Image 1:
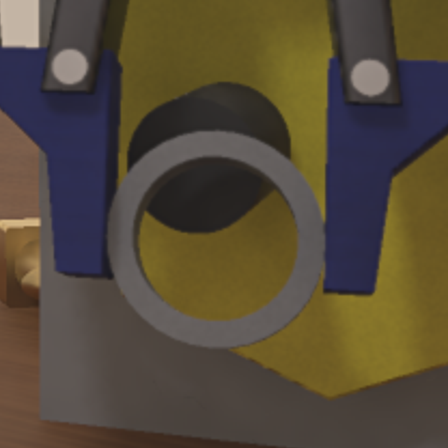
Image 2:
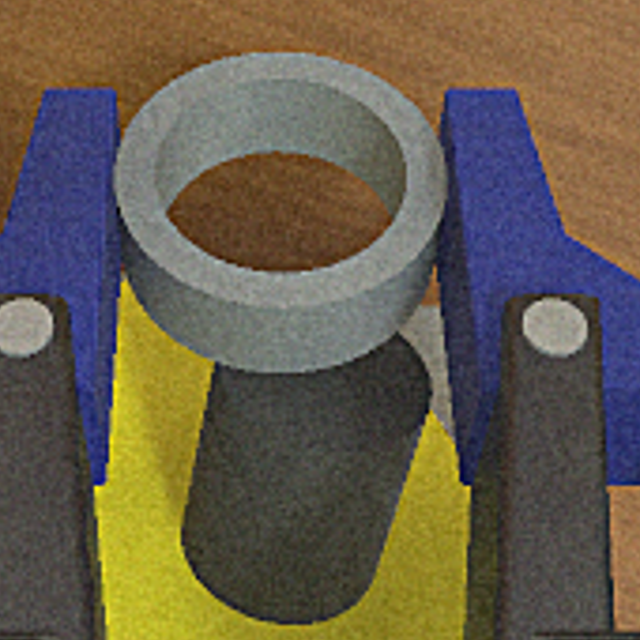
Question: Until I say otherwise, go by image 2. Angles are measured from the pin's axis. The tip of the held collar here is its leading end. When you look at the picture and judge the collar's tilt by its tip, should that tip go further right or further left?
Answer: The tip should go further left.
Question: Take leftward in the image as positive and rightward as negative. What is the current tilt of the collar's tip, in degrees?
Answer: -6°
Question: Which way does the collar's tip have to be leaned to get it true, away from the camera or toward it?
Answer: Toward
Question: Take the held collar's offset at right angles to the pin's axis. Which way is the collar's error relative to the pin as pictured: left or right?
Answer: Left
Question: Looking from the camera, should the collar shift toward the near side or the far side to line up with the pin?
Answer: Near side
